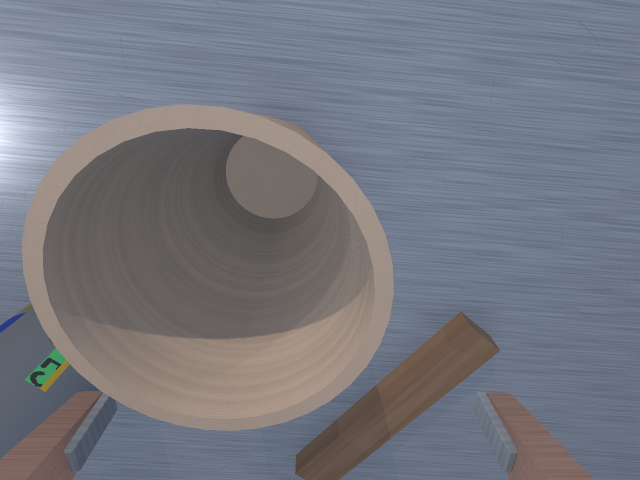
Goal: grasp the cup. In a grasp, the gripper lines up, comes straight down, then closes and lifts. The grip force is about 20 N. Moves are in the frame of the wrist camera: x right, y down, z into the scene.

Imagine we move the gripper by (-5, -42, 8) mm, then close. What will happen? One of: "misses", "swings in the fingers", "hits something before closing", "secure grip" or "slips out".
secure grip

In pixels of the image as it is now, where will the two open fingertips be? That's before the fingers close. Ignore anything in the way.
(111, 235) and (444, 238)

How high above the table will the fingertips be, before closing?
71 mm
